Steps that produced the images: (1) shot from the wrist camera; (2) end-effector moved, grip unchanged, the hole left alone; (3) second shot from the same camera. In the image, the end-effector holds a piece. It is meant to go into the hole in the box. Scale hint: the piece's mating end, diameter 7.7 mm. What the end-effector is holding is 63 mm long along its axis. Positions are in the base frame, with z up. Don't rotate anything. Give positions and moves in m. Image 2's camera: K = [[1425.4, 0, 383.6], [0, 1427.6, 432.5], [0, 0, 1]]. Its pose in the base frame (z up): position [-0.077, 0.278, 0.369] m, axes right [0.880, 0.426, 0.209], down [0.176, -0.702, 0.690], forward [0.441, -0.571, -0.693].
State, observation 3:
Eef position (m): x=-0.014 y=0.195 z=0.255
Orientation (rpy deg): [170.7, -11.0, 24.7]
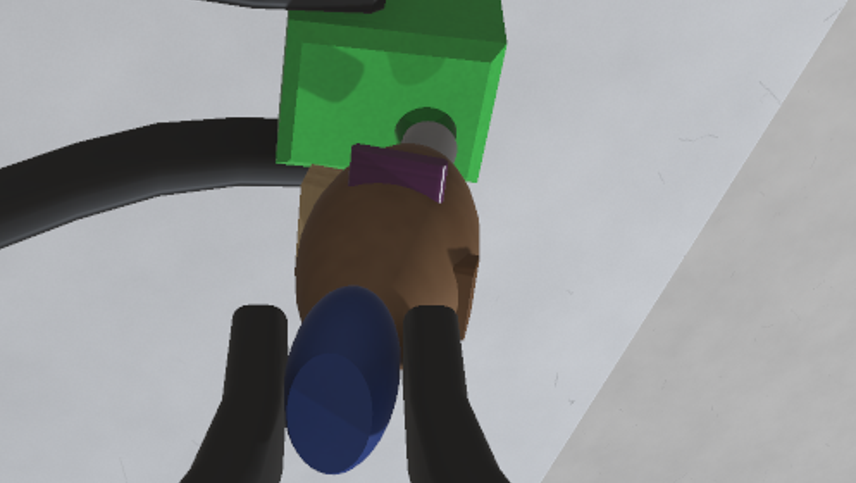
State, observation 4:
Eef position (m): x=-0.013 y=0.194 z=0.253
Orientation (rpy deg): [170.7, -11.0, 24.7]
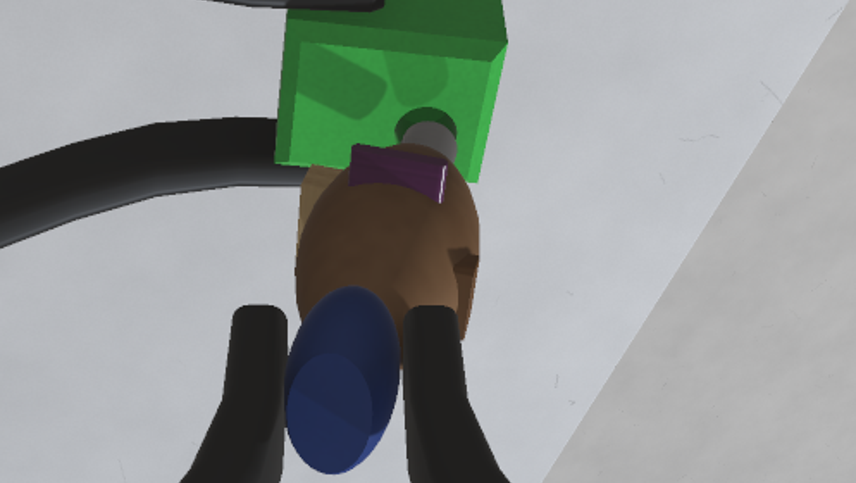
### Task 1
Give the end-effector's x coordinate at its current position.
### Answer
-0.013
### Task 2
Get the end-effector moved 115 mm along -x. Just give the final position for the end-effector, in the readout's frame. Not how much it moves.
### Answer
x=-0.128 y=0.194 z=0.253
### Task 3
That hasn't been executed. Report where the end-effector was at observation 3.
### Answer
x=-0.014 y=0.195 z=0.255
